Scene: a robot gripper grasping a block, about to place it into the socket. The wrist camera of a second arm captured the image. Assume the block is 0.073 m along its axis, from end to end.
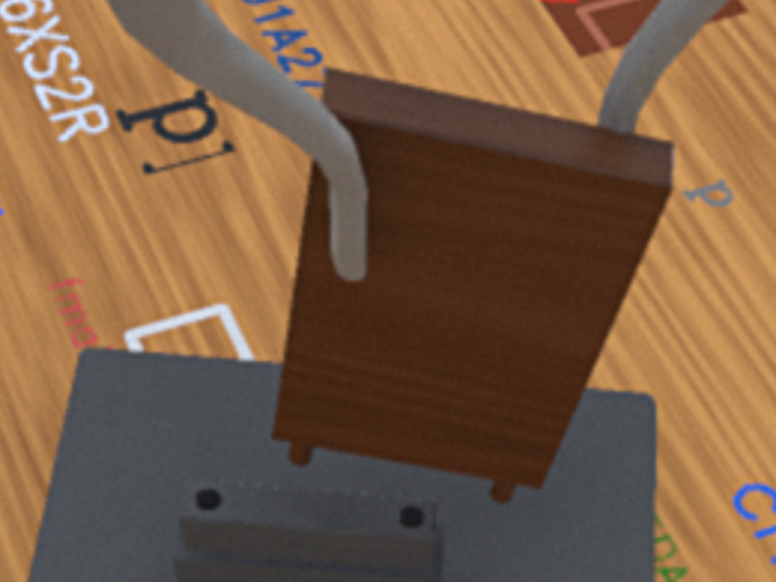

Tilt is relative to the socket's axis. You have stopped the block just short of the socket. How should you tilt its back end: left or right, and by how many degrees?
Left, 7.9°

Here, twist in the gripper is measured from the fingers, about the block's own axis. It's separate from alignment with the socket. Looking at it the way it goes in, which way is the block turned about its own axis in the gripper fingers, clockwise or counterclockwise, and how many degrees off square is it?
24.1° clockwise

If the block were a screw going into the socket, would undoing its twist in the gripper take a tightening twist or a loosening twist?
It would take a loosening twist of 24.1 degrees.

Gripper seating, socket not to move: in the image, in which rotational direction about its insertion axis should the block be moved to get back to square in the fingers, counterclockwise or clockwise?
Counterclockwise

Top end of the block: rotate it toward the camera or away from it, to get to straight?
Away

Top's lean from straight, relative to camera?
1.9° toward the camera.

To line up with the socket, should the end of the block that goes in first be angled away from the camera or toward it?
toward

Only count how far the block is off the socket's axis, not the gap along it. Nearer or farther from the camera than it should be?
farther

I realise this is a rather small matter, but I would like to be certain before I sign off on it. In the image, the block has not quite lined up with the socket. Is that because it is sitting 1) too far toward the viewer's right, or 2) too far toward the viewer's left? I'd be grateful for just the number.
1

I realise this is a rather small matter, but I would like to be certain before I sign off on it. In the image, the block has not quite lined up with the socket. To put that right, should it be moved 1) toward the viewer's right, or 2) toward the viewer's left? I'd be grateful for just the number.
2
